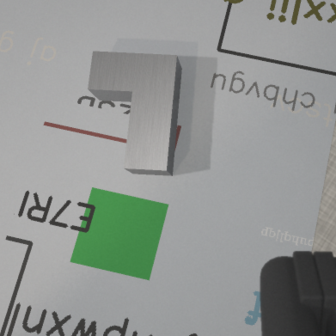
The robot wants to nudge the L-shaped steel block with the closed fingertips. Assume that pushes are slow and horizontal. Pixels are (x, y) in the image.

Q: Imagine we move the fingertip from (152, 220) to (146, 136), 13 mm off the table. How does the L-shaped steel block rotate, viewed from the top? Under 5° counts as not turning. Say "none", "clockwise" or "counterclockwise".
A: none

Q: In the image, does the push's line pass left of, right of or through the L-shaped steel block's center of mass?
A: Through it

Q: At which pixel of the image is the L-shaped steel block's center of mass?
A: (144, 104)

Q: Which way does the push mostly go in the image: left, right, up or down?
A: up
